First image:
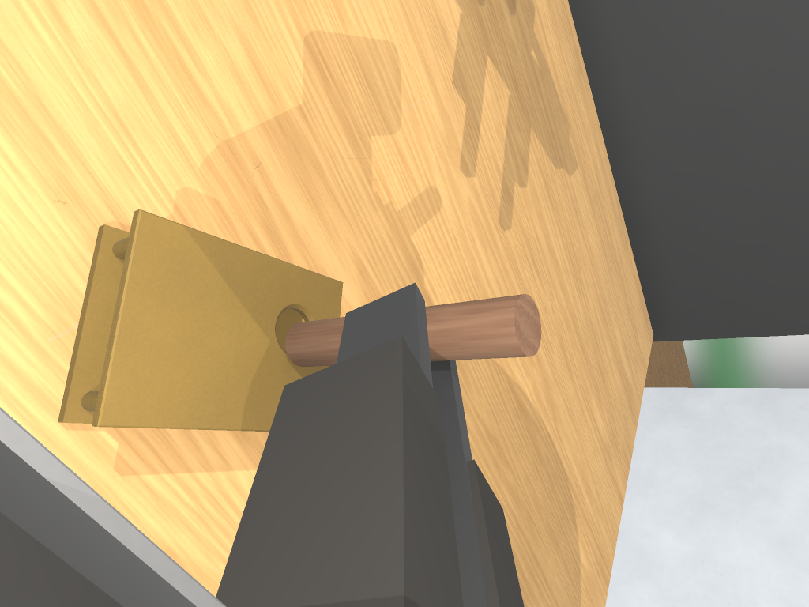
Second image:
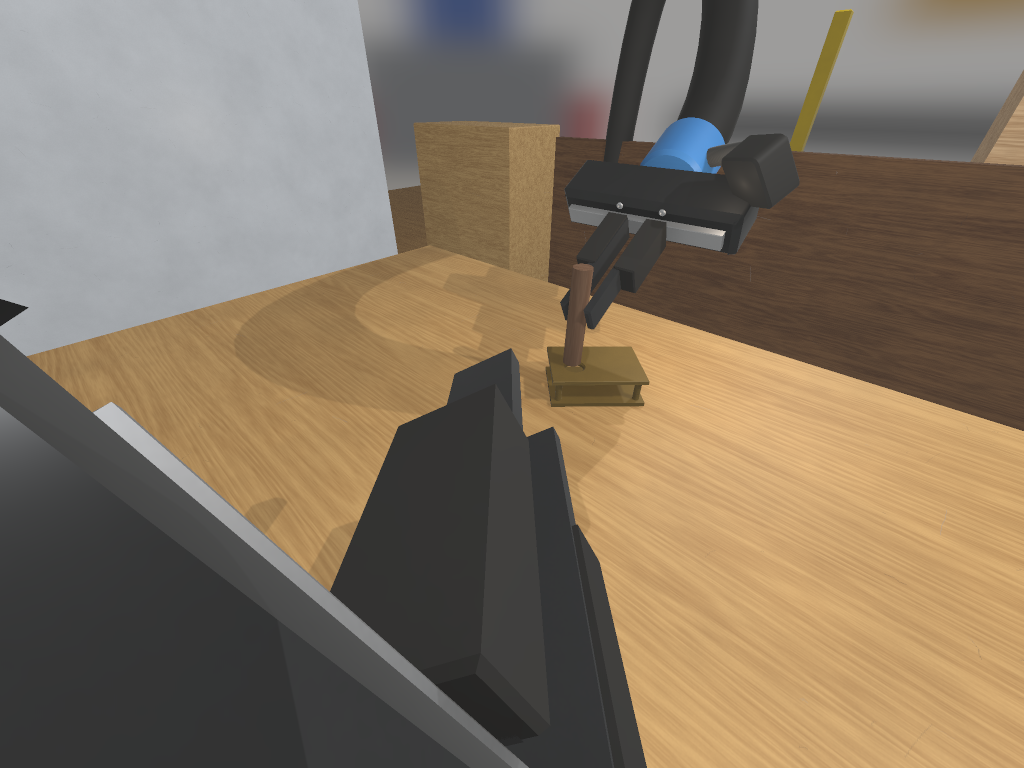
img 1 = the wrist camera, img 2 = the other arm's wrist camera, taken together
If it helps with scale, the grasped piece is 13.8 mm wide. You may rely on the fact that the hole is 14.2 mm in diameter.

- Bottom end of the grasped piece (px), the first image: [303, 344]
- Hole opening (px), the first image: [296, 330]
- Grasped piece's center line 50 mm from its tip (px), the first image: [437, 333]
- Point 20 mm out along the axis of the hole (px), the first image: [343, 326]
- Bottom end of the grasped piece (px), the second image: [571, 361]
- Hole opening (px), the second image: [574, 366]
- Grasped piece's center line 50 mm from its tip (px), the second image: [579, 301]
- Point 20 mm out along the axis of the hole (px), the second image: [577, 343]
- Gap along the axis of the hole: 1.8 mm
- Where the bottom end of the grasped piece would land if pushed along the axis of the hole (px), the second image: [571, 363]
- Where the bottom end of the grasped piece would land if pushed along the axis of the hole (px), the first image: [299, 344]

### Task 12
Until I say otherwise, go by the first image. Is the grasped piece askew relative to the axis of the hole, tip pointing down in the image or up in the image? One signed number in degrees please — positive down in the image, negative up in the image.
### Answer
1

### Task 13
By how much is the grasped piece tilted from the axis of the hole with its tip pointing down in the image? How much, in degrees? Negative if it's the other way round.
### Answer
1

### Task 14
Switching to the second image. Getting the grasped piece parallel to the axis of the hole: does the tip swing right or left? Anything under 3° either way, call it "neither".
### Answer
neither

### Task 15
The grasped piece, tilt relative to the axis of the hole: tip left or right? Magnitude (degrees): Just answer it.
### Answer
Left, 1°
